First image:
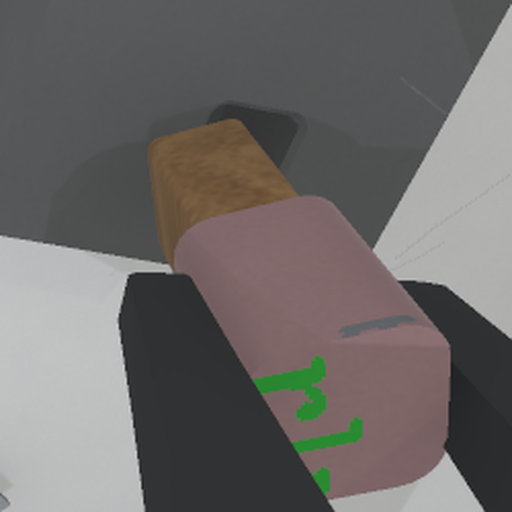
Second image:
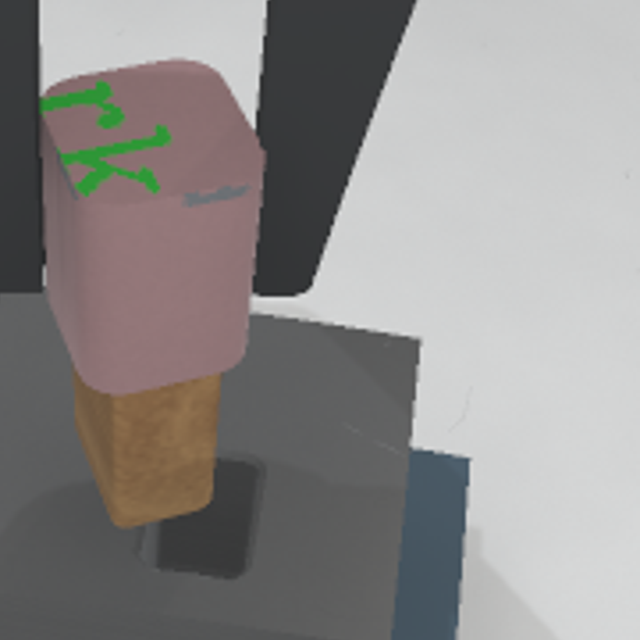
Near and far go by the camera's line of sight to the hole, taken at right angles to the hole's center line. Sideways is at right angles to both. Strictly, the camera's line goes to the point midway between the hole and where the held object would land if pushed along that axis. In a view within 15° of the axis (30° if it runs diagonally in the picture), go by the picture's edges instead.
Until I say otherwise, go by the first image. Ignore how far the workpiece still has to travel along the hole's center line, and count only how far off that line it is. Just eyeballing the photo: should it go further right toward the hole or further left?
It should go further right.
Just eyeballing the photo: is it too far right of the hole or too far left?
It's too far left.
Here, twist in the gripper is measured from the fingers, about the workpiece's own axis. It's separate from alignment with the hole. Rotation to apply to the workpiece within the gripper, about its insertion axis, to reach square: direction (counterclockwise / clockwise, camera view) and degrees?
clockwise, 19°
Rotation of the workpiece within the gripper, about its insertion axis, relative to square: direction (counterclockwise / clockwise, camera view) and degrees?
counterclockwise, 19°
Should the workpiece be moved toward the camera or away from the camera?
away from the camera
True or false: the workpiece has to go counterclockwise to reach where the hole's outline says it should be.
False.
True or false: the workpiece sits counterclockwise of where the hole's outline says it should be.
True.
